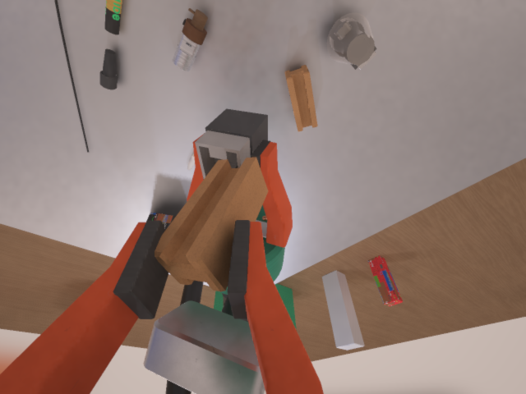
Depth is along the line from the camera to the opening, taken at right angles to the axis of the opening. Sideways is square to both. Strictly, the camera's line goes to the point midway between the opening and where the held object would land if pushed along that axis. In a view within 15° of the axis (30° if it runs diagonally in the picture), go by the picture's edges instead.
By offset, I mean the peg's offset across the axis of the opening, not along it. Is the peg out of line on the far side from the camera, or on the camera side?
On the camera side, 9.4 mm.
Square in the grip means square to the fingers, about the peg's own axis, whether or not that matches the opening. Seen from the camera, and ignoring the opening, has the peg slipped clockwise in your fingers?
No
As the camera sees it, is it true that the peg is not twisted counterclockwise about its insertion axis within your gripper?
No
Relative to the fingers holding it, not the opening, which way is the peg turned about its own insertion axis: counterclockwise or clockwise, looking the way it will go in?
Counterclockwise
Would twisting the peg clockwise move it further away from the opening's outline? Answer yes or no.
No
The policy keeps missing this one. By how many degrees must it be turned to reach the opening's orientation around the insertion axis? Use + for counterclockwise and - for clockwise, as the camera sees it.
-16°
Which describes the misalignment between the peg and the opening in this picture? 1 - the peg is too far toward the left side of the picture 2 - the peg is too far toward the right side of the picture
2
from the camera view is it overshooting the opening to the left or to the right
to the right
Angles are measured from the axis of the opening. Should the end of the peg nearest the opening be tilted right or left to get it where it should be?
right
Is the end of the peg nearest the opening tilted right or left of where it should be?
left
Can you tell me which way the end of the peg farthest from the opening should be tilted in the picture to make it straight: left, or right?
Left
